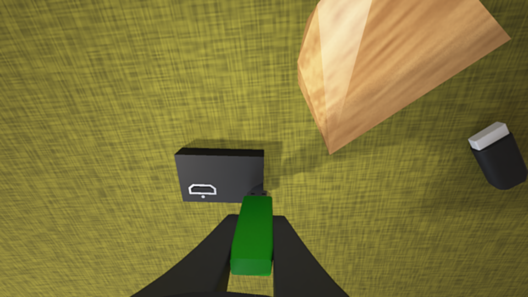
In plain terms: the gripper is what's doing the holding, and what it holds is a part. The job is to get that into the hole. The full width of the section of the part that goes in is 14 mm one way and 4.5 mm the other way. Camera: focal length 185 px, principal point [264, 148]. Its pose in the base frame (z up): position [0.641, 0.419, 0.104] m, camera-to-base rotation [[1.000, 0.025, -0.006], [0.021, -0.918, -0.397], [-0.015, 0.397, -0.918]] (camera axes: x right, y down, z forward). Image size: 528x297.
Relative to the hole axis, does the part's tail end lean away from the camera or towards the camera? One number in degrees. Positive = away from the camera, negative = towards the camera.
-5

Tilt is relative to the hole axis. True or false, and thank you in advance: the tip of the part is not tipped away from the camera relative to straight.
False

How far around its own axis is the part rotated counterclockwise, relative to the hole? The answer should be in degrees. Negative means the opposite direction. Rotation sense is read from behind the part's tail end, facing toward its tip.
1

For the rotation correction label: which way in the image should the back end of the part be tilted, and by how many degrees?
Right, 2°

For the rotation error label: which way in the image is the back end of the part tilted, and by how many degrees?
Left, 2°

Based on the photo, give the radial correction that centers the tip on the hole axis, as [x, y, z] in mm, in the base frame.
[-34.6, 0.2, 0.0]

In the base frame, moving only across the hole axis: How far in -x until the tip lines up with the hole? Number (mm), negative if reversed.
34.6

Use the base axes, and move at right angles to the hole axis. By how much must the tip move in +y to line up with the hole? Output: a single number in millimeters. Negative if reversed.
0.2

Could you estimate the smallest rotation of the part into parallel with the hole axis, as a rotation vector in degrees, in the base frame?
[5, 1, 0]

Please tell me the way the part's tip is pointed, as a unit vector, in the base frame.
[0.02, -0.09, -1.00]

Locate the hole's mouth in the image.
[202, 189]

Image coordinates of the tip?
[258, 193]

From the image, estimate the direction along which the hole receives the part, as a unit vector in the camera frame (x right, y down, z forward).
[0.02, -0.40, 0.92]

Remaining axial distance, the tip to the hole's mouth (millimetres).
2.1 mm

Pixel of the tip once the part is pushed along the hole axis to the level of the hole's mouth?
[258, 191]
